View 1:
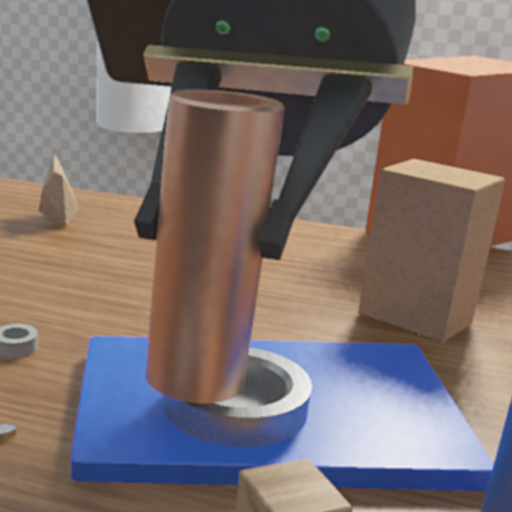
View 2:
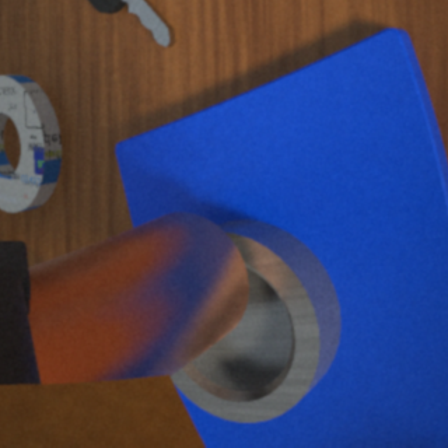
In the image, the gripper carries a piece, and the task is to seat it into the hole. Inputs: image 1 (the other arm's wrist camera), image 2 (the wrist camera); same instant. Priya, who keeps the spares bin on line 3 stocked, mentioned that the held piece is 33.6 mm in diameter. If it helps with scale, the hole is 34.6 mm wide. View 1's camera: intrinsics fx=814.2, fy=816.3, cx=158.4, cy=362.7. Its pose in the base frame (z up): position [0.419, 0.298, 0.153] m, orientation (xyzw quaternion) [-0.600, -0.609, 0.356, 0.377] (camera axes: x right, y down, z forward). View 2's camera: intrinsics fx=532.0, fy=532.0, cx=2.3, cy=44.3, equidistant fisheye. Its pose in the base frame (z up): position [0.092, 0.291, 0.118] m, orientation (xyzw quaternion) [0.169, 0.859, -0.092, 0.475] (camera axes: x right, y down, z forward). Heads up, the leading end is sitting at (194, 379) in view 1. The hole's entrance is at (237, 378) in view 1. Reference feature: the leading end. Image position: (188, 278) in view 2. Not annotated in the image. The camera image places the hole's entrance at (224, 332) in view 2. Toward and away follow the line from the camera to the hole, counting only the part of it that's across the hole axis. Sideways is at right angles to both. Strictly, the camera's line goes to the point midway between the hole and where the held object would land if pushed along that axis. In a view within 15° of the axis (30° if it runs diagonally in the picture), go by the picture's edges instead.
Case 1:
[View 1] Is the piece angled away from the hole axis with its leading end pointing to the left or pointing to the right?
Left
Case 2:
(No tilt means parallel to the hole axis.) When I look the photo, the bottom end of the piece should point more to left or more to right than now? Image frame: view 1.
right
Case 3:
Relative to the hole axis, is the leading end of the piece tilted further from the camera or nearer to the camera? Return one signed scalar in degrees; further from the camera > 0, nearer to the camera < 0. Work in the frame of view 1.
-2
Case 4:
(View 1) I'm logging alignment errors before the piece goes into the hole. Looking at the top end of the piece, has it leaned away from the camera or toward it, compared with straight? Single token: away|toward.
away
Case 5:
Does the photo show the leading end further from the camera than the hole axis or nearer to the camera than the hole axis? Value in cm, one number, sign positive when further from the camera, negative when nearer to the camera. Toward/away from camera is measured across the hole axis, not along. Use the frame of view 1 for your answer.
-0.71
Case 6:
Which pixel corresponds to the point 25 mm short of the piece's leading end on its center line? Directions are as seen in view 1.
(202, 309)
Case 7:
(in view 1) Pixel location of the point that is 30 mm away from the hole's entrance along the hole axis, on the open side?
(244, 298)
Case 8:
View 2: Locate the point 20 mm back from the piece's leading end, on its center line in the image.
(132, 310)
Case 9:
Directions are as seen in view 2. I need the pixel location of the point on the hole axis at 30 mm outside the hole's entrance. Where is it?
(135, 384)
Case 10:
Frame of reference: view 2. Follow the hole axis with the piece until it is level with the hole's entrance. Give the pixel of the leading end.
(194, 275)
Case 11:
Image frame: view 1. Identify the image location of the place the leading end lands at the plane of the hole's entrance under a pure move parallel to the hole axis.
(194, 385)
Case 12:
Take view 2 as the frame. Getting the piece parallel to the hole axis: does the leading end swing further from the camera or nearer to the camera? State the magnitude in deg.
1 degree nearer
